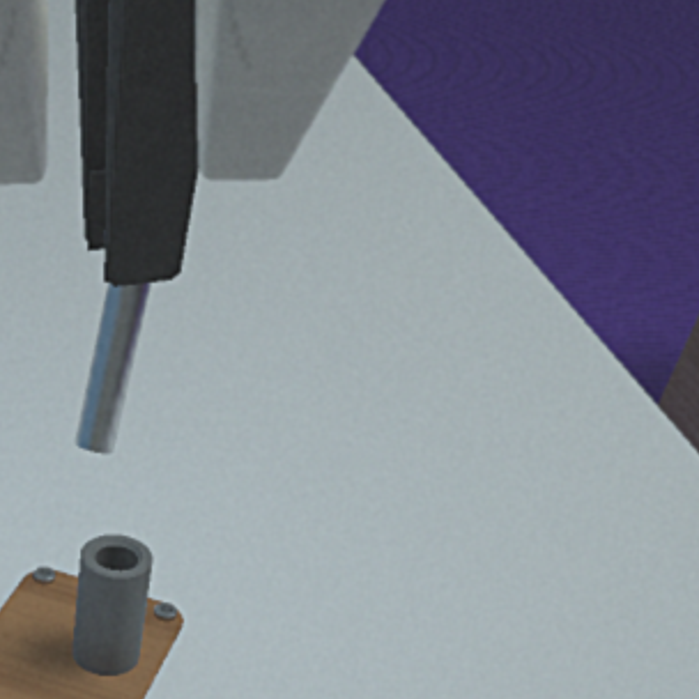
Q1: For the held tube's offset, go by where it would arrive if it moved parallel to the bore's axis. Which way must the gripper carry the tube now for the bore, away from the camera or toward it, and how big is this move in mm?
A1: Toward the camera, 4.1 mm.

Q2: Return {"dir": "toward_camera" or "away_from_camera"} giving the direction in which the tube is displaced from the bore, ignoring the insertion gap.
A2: {"dir": "away_from_camera"}

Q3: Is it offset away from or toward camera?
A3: Away

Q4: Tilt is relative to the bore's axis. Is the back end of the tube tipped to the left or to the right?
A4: right

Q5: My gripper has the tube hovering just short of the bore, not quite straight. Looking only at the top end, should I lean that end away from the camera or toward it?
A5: Toward the camera.

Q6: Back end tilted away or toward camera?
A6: away

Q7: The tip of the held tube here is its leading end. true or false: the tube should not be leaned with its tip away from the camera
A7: false

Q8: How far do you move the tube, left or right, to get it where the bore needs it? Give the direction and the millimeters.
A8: 7.7 mm right
